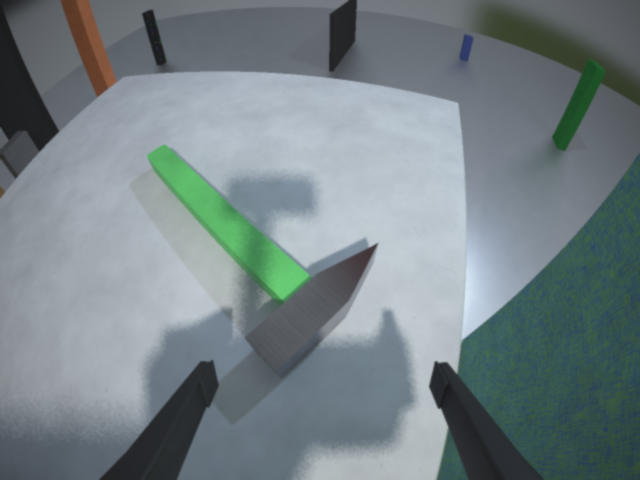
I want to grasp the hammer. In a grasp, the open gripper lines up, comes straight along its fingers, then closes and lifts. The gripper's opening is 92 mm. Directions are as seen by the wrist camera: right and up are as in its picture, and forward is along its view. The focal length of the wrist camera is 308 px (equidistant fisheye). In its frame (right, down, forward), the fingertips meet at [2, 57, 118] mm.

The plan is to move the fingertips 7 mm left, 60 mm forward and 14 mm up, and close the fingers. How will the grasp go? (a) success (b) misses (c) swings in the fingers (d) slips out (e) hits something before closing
a
